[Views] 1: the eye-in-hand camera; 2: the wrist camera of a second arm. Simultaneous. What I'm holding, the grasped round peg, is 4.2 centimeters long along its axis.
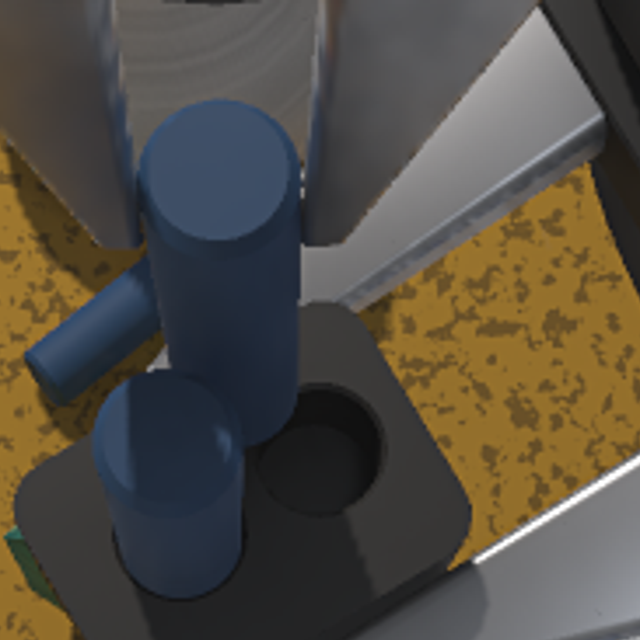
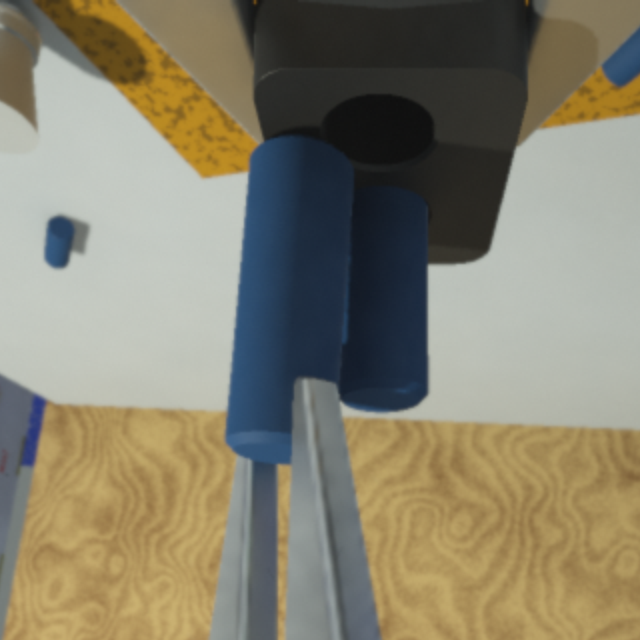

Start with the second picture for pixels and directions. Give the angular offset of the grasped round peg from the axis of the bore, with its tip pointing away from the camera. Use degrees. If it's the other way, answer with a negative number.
-1
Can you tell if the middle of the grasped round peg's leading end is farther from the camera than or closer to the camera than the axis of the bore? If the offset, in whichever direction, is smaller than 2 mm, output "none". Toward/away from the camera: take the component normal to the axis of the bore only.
Farther
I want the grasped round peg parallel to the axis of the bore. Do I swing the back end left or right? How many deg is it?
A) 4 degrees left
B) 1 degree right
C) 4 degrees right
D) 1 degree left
C
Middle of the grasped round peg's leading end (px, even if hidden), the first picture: (236, 391)
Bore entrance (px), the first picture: (320, 449)
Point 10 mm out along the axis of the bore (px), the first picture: (325, 417)
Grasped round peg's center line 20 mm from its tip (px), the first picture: (229, 304)
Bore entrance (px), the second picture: (379, 135)
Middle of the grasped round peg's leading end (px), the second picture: (302, 162)
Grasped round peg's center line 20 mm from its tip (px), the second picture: (292, 296)
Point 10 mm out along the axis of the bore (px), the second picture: (379, 204)
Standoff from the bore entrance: 0.5 mm
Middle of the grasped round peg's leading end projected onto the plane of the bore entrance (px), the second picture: (303, 158)
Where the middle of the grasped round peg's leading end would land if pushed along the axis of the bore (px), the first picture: (236, 393)
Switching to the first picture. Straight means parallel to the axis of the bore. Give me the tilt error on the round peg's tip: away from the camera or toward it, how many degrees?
Toward the camera, 3°
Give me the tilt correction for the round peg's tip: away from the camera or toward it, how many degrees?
Away from the camera, 3°
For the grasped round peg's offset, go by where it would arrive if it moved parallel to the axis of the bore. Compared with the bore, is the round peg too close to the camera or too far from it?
Too far
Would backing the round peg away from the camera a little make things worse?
Yes
